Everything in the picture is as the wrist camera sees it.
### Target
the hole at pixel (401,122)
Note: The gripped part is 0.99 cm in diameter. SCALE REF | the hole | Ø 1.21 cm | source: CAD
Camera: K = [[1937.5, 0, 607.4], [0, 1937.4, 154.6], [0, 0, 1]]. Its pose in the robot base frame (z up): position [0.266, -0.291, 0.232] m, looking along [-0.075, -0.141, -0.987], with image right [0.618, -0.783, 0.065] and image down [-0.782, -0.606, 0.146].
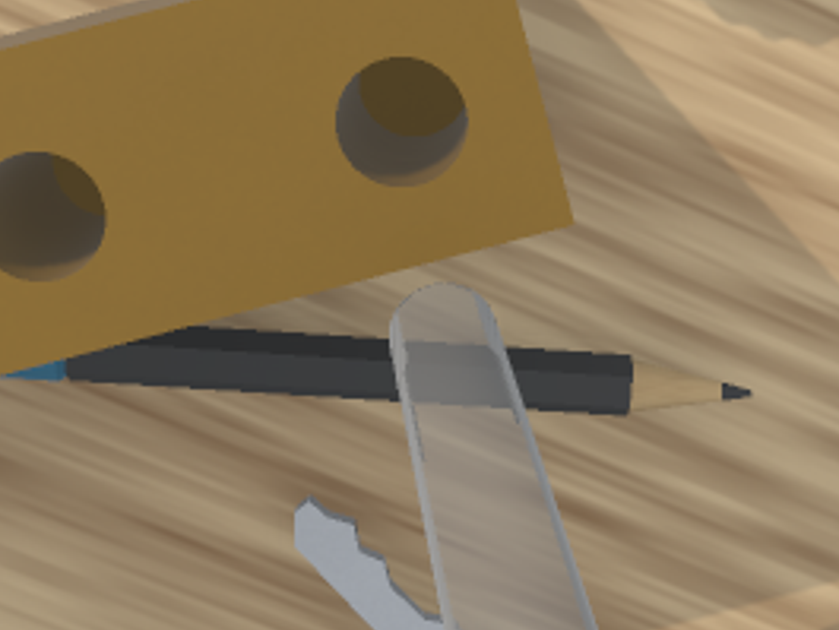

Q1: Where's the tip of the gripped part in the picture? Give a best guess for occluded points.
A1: [441, 329]
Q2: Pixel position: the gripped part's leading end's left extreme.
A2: [393, 332]
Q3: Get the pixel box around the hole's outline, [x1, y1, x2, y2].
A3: [335, 57, 467, 187]
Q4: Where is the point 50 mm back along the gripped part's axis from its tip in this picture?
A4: [515, 614]
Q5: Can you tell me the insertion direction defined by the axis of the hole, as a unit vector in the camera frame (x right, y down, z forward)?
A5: [-0.06, -0.15, 0.99]
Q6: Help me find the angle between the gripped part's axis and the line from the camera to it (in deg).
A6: 24 degrees
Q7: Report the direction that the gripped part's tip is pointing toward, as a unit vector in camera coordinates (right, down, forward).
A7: [-0.18, -0.31, 0.93]
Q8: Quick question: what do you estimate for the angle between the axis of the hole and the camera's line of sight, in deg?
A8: 8 degrees
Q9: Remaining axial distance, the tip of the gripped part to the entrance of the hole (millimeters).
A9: Can't tell exactly from nearly end-on: roughly 0 to 12 mm. A side view would help.
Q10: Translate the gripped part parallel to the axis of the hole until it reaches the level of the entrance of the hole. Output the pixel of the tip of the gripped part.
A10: [442, 324]
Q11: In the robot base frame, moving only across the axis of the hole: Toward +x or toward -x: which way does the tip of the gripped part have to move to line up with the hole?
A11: +x
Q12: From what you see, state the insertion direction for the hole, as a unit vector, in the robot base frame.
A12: [0.00, 0.00, -1.00]
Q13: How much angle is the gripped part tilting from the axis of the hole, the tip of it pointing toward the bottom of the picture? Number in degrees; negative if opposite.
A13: -10
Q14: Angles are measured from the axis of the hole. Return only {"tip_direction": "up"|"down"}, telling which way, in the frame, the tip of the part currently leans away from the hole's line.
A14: {"tip_direction": "up"}
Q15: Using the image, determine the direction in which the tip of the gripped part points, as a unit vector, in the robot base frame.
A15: [0.06, 0.20, -0.98]
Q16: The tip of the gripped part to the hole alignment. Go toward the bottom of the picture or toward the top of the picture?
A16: Up
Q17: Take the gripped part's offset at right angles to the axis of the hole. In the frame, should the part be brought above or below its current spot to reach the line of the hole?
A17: Above
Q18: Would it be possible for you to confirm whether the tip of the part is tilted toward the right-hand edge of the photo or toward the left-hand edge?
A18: It is tilted toward the left-hand edge.
